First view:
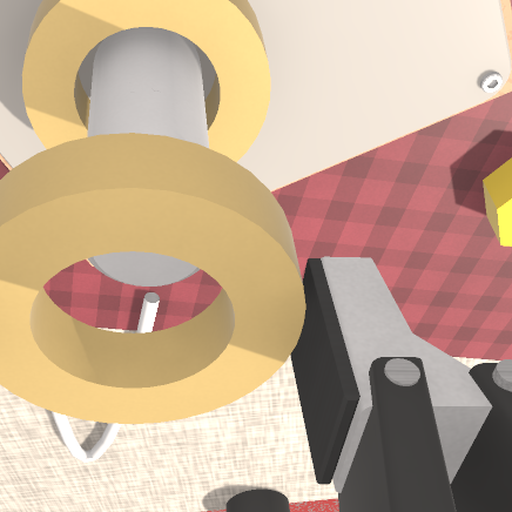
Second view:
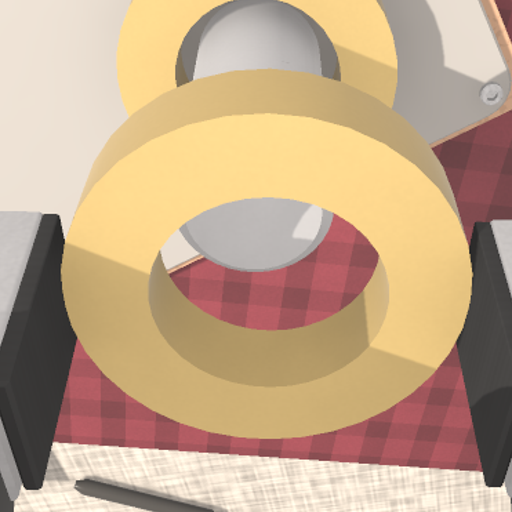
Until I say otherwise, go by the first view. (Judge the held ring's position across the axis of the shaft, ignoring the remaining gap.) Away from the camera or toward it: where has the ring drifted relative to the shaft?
Toward it
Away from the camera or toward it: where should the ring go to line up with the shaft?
Away from it
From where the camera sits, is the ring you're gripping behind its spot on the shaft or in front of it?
In front
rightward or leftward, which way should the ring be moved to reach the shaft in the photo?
rightward
